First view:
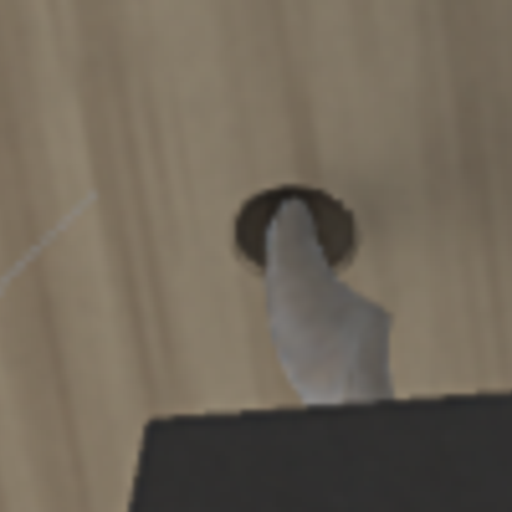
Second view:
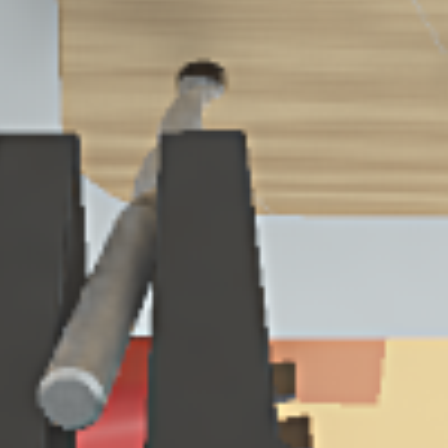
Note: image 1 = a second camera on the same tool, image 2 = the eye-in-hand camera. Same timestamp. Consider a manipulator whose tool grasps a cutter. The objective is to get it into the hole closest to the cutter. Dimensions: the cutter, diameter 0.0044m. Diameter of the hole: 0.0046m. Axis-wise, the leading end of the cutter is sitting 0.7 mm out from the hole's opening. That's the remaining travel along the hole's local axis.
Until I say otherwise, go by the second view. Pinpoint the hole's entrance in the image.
[202, 81]
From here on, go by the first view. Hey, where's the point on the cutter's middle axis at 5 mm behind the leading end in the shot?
[323, 314]
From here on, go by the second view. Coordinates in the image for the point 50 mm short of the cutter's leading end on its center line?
[87, 359]
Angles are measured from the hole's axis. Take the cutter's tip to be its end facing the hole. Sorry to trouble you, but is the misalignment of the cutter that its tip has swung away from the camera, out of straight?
Yes
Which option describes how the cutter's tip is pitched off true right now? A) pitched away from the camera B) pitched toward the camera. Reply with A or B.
A
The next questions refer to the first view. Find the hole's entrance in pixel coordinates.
[293, 236]
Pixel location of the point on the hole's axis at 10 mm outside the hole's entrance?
[270, 418]
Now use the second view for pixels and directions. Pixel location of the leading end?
[202, 86]
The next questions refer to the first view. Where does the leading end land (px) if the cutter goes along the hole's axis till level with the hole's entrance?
[292, 236]
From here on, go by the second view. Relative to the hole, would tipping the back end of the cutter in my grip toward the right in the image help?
Yes
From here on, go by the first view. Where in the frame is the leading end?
[290, 248]
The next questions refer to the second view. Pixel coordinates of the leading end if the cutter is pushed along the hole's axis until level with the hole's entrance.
[202, 81]
